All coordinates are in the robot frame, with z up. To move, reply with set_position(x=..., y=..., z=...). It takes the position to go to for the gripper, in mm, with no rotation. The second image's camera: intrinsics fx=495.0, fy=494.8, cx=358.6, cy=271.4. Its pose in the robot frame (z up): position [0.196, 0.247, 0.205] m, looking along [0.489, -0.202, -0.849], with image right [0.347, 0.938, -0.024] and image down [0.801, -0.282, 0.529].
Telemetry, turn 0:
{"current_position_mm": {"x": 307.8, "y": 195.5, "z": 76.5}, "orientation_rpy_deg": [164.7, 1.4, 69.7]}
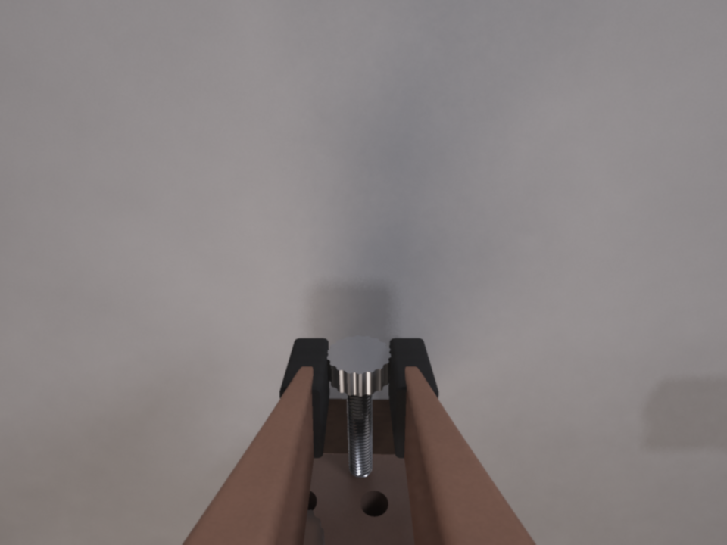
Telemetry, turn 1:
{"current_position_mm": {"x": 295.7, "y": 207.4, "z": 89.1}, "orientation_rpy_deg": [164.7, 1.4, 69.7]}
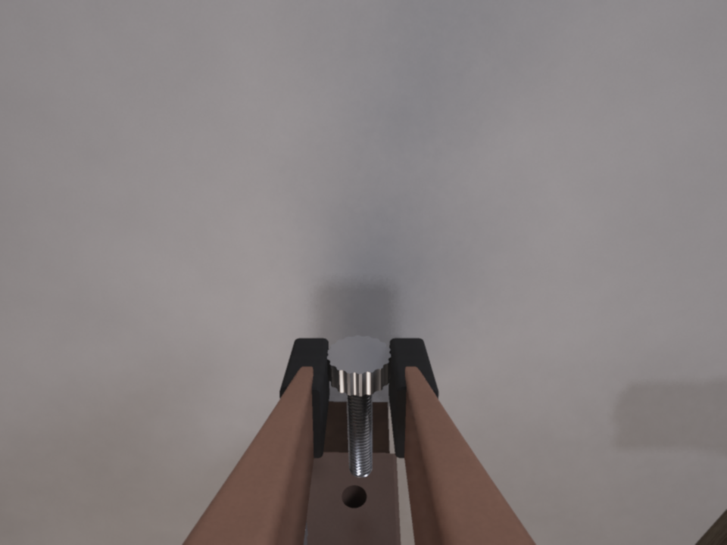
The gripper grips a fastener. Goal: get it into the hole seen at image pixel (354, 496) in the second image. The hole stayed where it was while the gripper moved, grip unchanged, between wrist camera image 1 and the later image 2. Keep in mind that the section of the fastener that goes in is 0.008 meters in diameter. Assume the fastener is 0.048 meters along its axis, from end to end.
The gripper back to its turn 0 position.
set_position(x=307.8, y=195.5, z=76.5)

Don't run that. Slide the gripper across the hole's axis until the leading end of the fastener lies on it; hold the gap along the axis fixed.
set_position(x=294.9, y=205.2, z=88.0)
